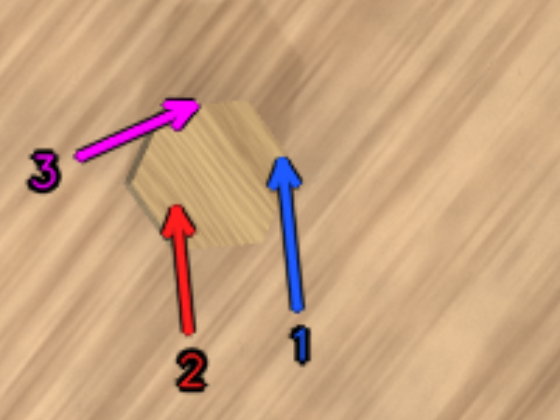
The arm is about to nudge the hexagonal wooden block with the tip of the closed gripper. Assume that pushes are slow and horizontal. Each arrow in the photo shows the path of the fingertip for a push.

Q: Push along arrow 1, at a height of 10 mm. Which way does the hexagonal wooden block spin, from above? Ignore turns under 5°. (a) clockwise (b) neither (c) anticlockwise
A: c
